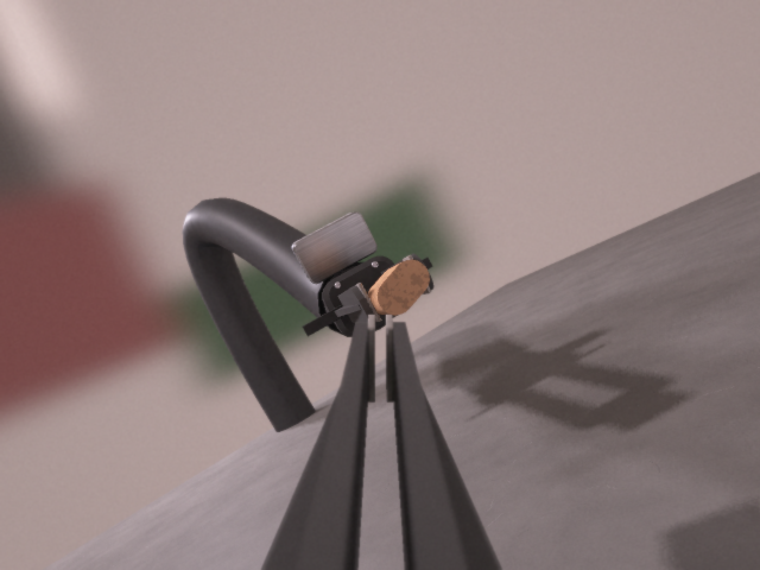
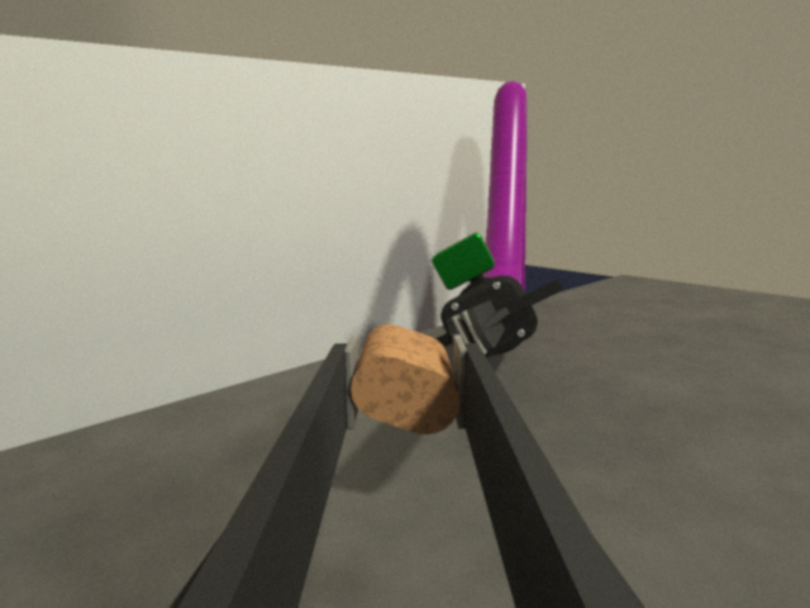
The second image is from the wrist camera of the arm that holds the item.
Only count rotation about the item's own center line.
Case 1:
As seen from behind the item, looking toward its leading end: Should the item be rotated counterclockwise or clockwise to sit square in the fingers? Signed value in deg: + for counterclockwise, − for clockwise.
+19.6
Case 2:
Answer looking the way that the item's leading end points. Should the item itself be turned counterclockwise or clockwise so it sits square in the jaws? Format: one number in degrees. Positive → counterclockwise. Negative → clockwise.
+19.6
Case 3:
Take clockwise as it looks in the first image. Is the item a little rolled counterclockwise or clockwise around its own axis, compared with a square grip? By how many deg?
Counterclockwise, 19.6°
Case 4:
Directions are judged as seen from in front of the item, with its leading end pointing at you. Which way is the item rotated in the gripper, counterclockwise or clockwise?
Counterclockwise
